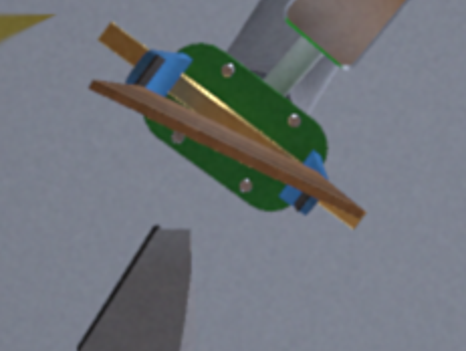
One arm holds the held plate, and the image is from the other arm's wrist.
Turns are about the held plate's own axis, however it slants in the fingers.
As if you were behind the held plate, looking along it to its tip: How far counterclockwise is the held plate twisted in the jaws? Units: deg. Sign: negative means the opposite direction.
-11

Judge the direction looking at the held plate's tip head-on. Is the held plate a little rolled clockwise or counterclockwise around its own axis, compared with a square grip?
counterclockwise
